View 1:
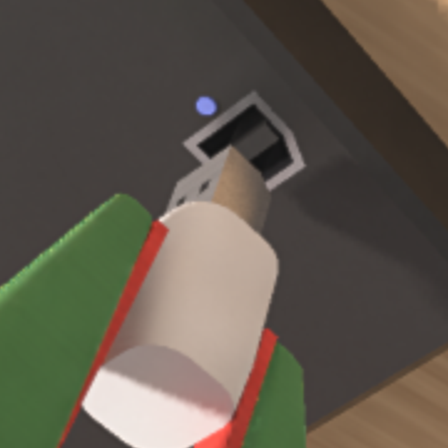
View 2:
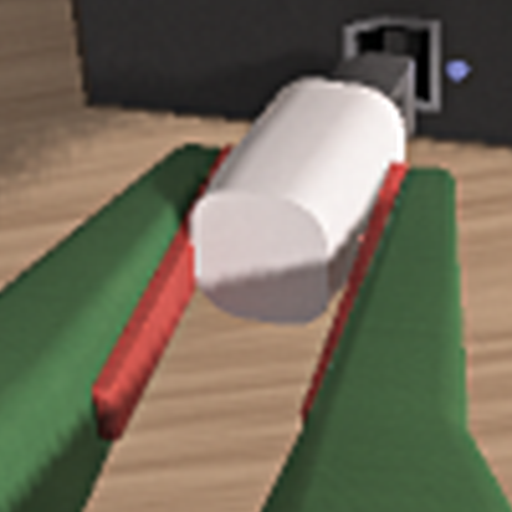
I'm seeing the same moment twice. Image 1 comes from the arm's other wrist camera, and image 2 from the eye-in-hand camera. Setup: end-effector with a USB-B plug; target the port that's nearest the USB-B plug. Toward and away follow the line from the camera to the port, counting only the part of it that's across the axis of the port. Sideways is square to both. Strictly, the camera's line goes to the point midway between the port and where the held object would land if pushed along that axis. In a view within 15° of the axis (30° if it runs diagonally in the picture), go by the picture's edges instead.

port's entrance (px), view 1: (249, 150)
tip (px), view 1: (229, 185)
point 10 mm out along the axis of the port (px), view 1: (229, 195)
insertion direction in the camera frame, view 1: [0.07, -0.54, 0.84]
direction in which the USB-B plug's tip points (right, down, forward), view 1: [0.06, -0.63, 0.77]
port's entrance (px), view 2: (393, 62)
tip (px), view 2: (379, 88)
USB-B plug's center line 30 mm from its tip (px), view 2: (270, 245)
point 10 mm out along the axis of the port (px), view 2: (373, 111)
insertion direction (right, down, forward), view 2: [0.07, -0.54, 0.84]
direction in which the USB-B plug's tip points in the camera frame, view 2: [0.16, -0.47, 0.87]
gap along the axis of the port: 7 mm
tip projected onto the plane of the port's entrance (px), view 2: (393, 54)
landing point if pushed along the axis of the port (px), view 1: (243, 154)

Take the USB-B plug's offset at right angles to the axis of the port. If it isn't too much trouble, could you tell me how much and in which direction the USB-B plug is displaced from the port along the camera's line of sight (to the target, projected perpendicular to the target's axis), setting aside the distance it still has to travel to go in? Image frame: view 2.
1 mm toward the camera

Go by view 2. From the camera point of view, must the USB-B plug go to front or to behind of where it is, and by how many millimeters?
To behind, 1 mm

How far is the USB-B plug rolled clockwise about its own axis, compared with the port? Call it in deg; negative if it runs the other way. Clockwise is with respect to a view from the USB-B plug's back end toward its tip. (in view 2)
0

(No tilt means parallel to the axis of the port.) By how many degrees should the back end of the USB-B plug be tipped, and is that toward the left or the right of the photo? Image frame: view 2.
7°, toward the right.

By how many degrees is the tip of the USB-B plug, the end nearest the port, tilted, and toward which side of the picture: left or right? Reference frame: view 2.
7° to the right

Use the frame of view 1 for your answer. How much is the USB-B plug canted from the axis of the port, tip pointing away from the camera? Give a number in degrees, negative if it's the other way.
-6

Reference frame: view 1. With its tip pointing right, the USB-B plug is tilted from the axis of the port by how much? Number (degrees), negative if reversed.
-4

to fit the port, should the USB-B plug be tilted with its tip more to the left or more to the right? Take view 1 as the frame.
right
